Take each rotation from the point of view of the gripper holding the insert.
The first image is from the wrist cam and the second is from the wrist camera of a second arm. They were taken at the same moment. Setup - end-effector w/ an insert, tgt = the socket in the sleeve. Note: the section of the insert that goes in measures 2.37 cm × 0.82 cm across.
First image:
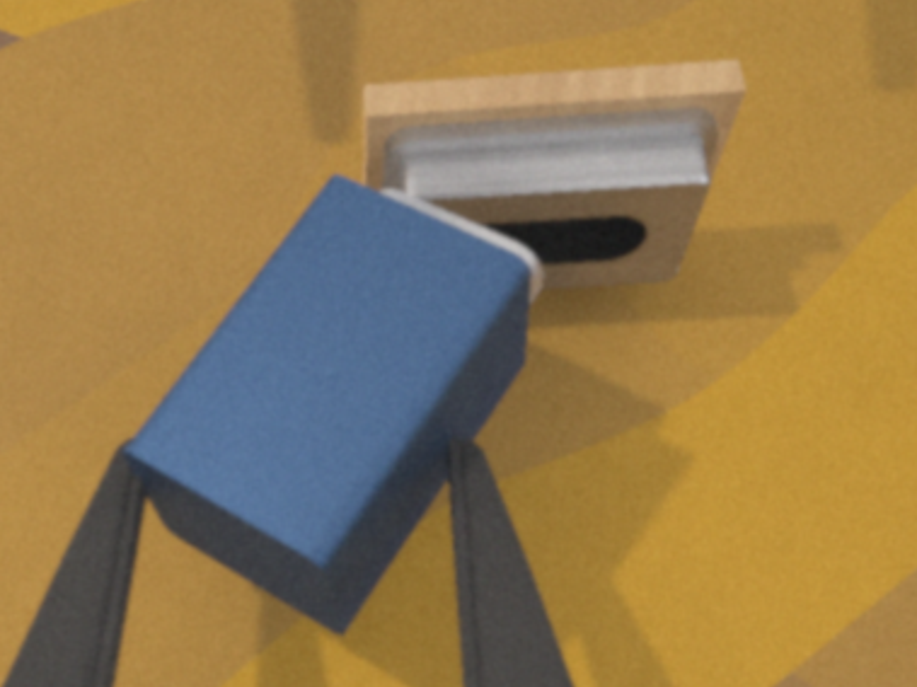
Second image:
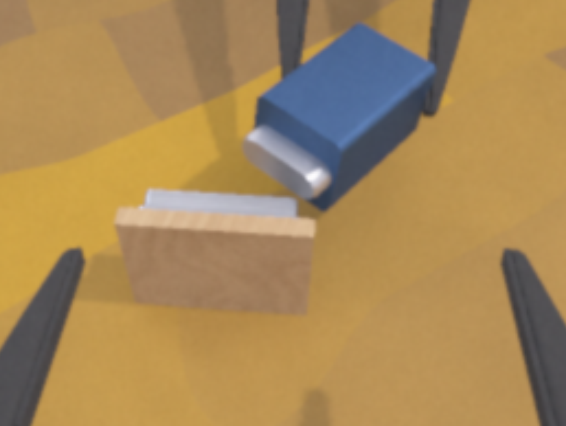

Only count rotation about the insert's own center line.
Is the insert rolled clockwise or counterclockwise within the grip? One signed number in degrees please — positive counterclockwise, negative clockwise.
6
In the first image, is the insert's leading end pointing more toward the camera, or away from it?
away
